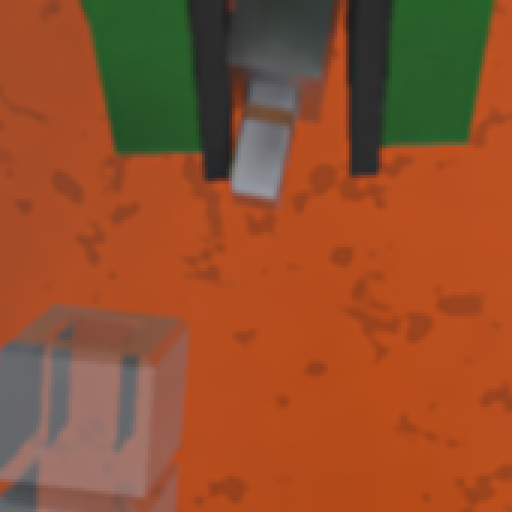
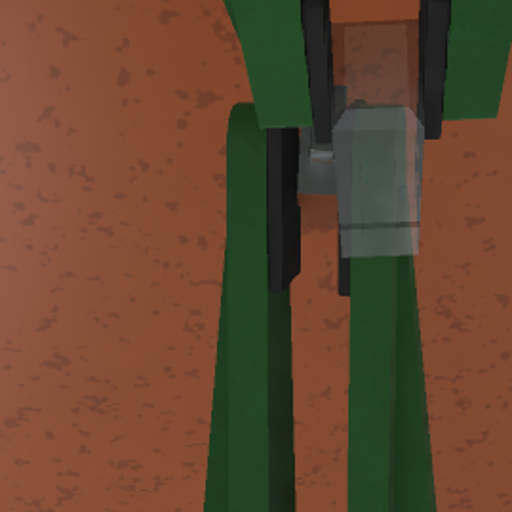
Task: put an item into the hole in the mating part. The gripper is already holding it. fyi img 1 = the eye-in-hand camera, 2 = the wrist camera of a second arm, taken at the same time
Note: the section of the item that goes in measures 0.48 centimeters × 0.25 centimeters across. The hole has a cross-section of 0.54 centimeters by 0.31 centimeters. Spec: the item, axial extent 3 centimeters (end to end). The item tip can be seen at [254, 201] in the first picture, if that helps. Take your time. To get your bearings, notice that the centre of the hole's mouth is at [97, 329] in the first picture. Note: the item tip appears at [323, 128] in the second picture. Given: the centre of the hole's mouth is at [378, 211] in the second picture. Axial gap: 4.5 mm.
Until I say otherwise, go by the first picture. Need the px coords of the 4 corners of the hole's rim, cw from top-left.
[50, 338], [77, 313], [143, 321], [120, 346]

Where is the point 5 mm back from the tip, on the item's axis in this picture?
[273, 97]

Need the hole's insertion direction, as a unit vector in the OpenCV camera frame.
[-0.08, 0.92, 0.40]

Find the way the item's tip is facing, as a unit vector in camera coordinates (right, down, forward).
[-0.18, 0.98, 0.11]

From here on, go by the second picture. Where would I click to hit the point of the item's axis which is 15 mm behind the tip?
[321, 158]

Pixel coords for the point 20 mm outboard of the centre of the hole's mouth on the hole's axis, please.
[380, 296]

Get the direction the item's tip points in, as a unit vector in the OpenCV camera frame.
[-0.01, 0.04, -1.00]

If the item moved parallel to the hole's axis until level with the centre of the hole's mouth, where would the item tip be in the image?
[321, 104]

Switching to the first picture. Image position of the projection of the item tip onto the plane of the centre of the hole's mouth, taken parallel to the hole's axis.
[246, 294]

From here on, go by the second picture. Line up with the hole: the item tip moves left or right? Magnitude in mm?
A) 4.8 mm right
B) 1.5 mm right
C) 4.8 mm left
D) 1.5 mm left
A

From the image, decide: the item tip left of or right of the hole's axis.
left

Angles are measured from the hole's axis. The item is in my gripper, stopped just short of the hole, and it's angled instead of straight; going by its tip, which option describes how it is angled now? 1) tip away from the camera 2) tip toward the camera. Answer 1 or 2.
2

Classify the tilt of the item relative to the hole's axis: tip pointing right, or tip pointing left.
right

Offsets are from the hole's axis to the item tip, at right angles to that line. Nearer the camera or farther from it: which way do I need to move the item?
Nearer the camera.

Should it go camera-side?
Yes.

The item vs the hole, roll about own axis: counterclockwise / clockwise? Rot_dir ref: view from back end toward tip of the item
counterclockwise

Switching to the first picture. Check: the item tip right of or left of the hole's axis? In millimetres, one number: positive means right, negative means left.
6.9

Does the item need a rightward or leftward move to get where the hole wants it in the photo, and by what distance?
Leftward, 6.9 mm

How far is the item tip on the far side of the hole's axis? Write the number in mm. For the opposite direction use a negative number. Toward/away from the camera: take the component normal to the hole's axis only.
10.3

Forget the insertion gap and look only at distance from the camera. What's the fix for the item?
Move it toward the camera.
